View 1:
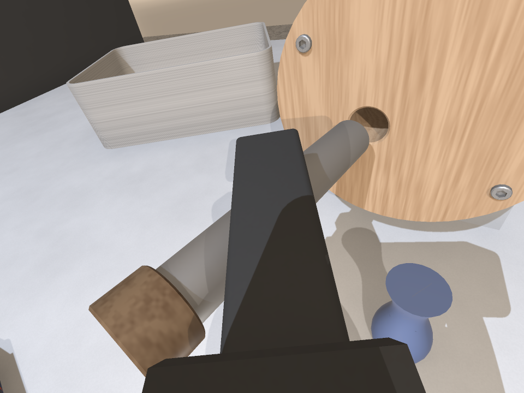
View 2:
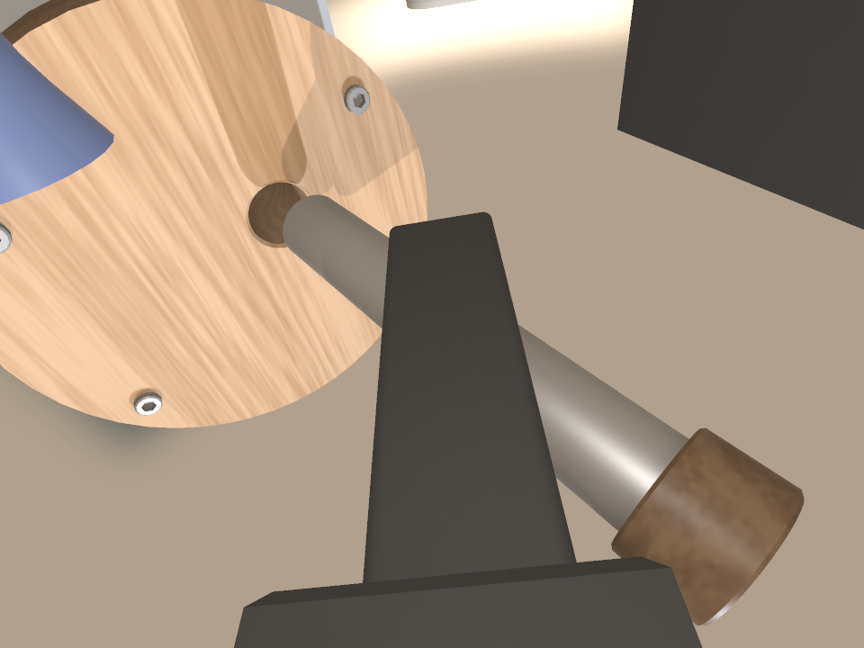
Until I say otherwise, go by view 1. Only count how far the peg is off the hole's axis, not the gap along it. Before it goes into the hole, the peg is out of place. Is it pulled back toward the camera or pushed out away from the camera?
Pushed out
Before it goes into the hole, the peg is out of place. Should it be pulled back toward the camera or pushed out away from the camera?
Pulled back
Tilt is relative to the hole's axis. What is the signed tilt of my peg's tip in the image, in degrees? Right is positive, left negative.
7.8°
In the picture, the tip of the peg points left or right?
right
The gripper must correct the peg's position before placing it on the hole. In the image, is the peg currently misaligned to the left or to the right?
To the left
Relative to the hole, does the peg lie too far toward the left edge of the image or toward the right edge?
It lies too far toward the left edge.
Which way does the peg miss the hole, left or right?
left
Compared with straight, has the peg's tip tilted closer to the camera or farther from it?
Farther from the camera.
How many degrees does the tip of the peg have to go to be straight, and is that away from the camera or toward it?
1.8°, toward the camera
